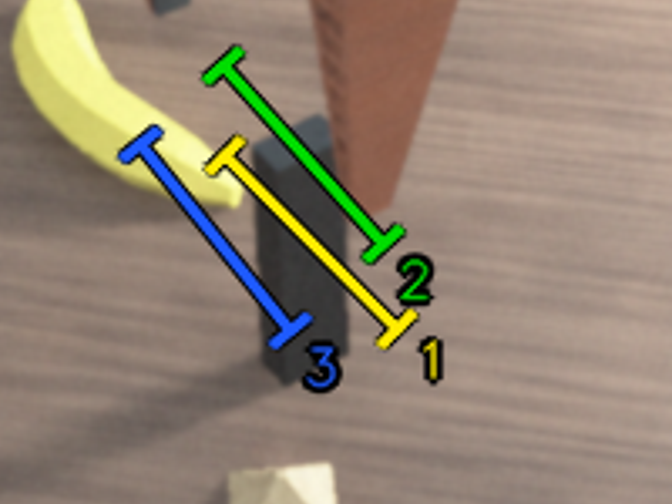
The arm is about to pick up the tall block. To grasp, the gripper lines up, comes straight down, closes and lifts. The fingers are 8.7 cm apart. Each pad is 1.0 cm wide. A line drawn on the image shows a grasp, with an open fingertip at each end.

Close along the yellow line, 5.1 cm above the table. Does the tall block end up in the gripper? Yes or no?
Yes
